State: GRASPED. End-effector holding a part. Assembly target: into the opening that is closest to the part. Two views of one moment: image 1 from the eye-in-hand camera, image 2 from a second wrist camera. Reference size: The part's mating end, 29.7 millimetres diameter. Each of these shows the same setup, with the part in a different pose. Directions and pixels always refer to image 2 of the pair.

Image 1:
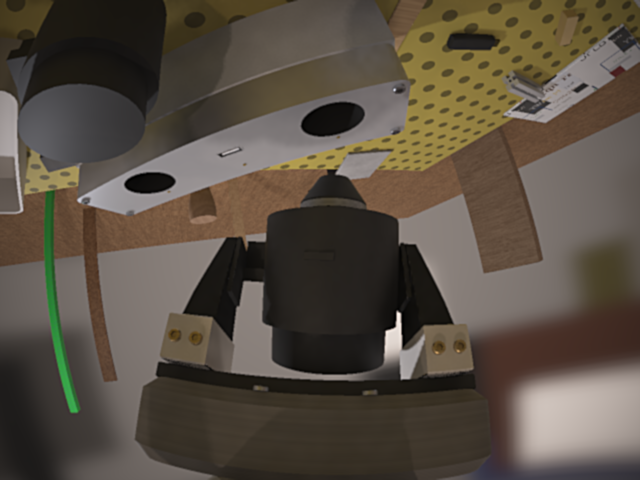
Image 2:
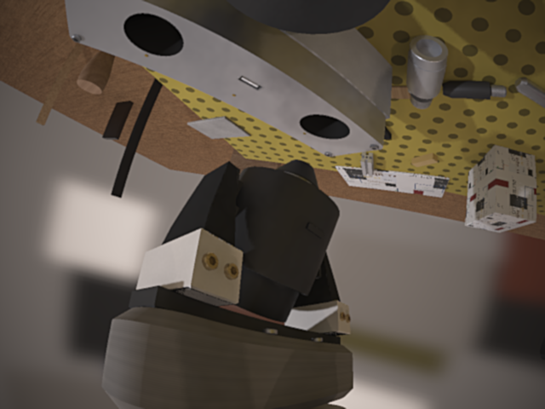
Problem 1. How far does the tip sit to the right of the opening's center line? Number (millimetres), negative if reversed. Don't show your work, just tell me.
-7.9
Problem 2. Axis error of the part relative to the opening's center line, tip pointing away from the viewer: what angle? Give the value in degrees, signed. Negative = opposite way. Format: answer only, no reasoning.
+10
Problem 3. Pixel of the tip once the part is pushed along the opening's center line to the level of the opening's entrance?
(311, 124)
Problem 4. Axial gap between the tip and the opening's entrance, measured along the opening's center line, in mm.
27.6 mm

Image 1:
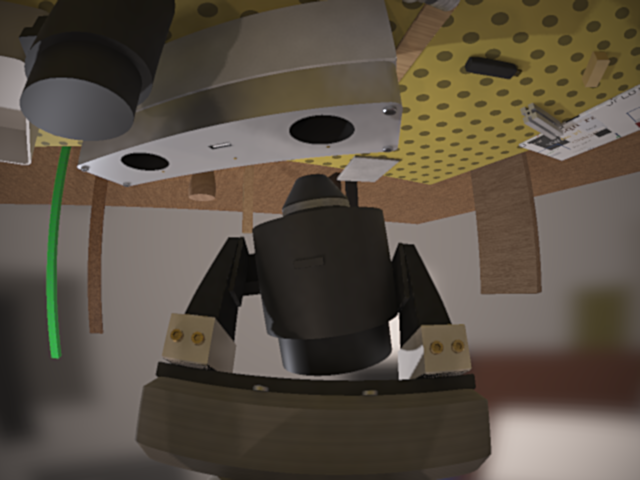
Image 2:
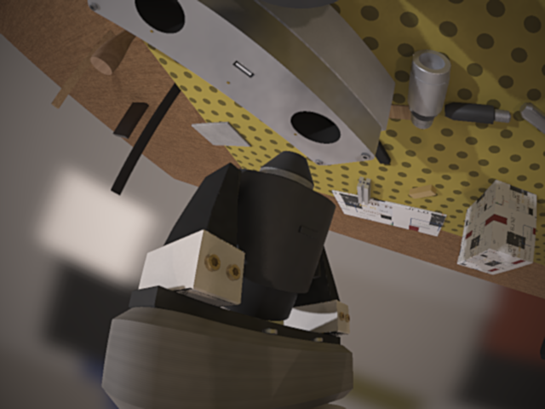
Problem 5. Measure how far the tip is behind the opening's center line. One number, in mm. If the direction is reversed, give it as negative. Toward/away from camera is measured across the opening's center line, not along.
-2.8
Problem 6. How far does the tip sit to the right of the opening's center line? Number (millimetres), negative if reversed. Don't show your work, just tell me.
-4.8
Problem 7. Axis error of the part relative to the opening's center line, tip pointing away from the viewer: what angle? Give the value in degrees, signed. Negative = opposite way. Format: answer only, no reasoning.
-6
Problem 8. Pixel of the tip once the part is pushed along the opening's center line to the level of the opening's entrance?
(308, 122)
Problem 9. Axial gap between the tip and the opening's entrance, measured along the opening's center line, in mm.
23.5 mm

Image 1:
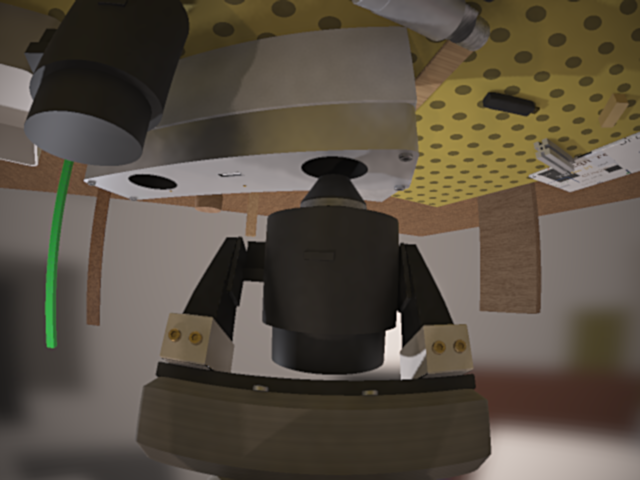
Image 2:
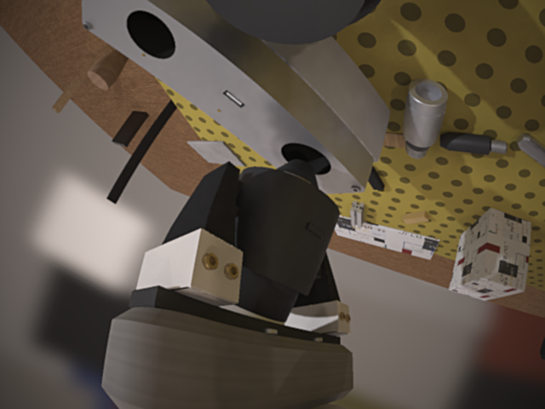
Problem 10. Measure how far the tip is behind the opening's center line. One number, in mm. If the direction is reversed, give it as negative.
0.0
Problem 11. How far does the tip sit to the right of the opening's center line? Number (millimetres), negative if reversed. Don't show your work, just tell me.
0.0
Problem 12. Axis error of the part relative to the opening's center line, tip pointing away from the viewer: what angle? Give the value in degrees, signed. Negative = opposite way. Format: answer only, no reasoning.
0
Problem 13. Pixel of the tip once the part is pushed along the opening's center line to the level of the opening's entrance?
(305, 159)
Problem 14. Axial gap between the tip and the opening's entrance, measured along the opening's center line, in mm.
5.0 mm
